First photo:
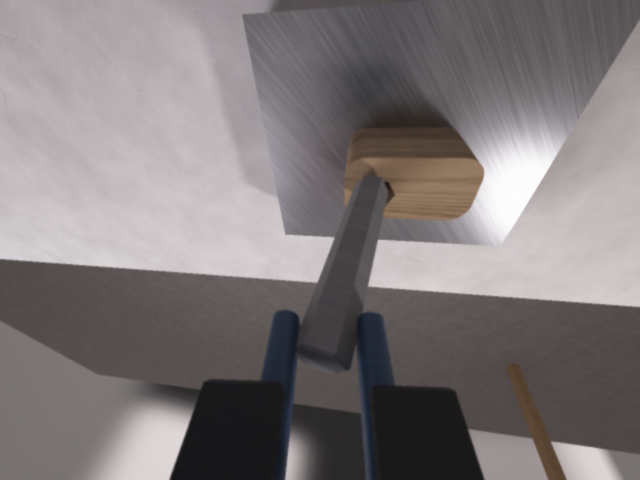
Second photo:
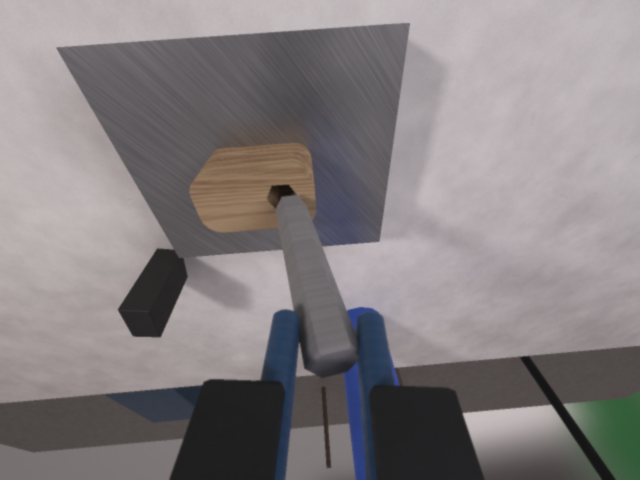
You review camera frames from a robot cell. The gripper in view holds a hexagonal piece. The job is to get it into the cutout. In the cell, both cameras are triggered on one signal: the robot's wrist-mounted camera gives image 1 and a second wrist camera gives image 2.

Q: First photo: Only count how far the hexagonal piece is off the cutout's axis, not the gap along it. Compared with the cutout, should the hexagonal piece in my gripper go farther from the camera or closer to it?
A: It should go farther from the camera.
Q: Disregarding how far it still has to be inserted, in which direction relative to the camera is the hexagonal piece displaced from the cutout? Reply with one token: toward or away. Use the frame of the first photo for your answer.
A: toward
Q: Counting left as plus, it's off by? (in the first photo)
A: 3.4 mm
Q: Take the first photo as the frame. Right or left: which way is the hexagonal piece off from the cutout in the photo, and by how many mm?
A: Left, 3.4 mm
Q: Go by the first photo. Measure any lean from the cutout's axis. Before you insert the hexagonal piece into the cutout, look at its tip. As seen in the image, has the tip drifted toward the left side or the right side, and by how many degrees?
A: The right side, 10 degrees
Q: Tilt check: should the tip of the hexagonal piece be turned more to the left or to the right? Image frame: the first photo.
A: left
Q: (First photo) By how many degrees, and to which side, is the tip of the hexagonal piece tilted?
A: 10° to the right
